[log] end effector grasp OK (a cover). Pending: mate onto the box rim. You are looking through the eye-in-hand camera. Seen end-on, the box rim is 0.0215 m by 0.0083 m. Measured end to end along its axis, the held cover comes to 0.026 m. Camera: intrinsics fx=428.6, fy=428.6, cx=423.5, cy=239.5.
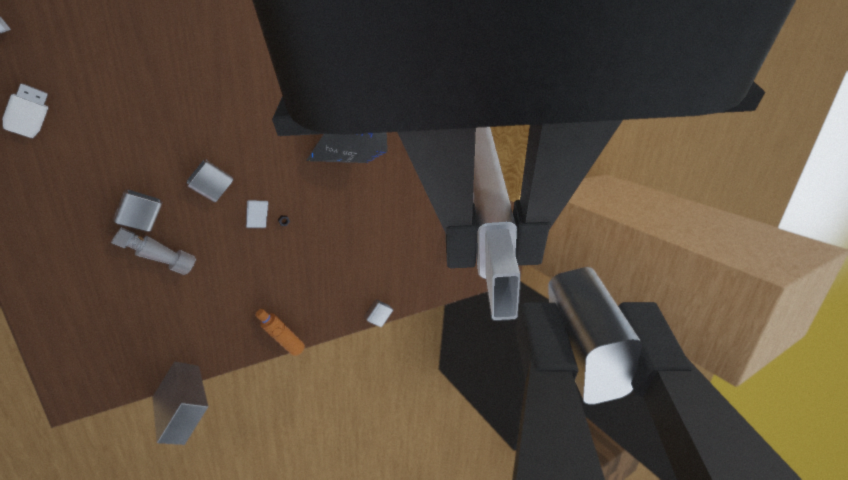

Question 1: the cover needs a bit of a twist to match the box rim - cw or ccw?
cw
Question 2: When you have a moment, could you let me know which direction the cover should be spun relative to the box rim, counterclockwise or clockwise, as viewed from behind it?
Clockwise
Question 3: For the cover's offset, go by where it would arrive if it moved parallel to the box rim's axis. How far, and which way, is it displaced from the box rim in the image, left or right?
19 mm right
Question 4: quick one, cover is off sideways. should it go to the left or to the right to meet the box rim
to the left
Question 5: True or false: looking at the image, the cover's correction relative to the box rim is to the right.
False
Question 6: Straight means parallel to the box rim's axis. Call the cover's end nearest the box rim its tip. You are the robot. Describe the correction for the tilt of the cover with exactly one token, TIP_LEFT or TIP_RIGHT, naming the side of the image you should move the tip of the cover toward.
TIP_RIGHT
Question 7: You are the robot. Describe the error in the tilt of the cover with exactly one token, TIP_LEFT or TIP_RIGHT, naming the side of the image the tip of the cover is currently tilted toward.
TIP_LEFT
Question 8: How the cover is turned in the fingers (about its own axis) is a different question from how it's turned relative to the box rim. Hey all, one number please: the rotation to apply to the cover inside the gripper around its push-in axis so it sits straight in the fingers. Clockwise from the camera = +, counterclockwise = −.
11°
